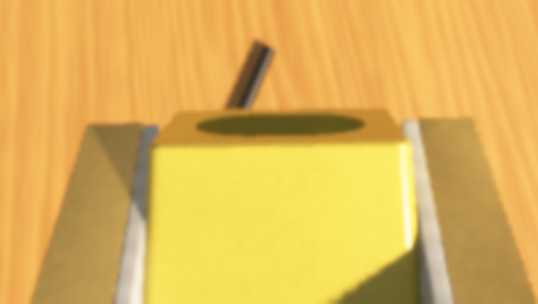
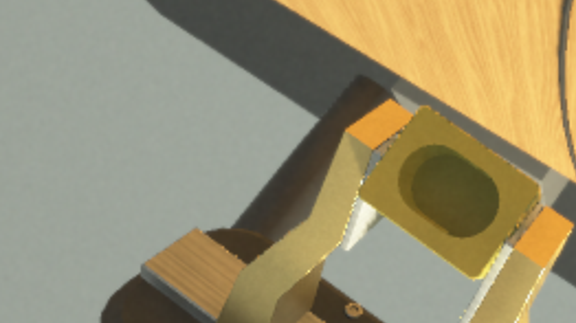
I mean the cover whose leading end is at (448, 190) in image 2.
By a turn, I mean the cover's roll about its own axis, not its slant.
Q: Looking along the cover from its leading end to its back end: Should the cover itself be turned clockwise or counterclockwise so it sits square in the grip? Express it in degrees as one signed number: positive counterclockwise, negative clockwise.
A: 0.9
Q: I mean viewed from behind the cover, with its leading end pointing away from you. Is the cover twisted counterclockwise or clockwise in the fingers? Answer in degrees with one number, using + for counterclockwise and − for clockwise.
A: 0.9
